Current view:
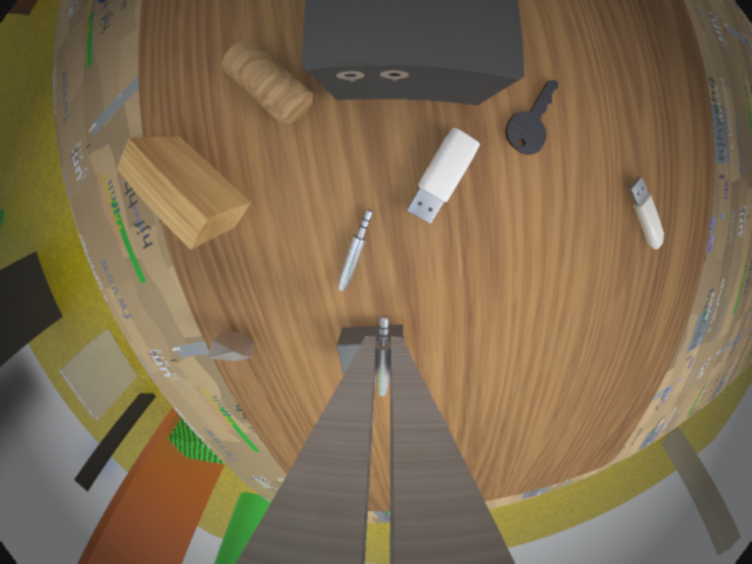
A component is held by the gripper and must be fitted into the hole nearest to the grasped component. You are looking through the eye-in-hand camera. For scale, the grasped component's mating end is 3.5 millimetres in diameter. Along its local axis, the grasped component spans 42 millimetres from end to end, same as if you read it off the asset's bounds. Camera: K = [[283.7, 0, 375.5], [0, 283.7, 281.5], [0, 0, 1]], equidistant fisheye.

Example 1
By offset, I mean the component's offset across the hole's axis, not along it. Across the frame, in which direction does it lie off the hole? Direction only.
left

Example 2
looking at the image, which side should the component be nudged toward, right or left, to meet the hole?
right

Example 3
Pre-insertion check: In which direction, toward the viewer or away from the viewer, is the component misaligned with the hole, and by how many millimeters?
Away from the viewer, 4 mm

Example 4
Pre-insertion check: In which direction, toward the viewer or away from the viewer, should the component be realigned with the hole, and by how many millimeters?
Toward the viewer, 4 mm

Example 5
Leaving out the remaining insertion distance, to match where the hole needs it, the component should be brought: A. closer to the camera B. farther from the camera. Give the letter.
A
